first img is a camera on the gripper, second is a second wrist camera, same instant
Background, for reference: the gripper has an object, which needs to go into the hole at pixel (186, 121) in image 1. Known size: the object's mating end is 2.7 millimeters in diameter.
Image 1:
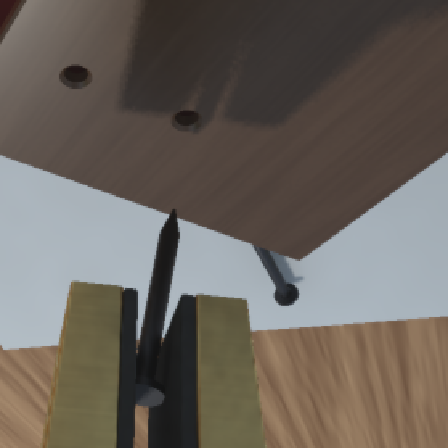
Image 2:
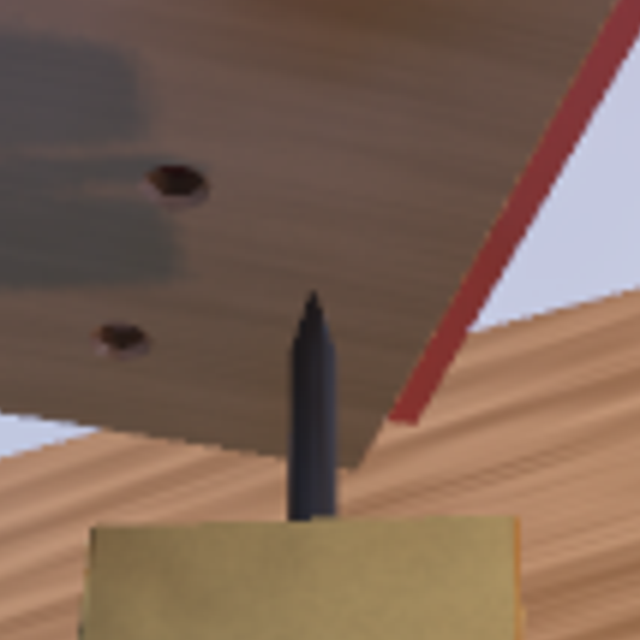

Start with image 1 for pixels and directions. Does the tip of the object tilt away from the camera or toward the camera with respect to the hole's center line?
away
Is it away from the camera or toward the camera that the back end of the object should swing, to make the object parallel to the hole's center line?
away
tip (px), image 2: (313, 293)
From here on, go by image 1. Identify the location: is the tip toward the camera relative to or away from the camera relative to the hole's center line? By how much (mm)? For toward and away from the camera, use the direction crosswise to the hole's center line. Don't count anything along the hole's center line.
8 mm away
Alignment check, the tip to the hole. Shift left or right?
right
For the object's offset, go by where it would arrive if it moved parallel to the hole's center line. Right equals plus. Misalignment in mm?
-2 mm
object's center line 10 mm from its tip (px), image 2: (313, 451)
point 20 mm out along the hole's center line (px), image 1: (186, 248)
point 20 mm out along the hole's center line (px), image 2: (159, 469)
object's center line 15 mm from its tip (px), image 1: (157, 303)
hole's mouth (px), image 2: (175, 187)
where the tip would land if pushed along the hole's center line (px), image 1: (174, 160)
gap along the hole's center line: 8 mm
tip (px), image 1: (174, 209)
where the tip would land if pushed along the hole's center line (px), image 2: (314, 180)
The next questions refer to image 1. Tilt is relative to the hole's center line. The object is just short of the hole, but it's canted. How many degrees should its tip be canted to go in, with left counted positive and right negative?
+8°
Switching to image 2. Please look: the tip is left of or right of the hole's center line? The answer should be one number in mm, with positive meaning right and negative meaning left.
8
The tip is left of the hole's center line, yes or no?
no
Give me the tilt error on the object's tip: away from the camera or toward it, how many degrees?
Toward the camera, 8°
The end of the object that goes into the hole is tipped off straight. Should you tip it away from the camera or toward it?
away
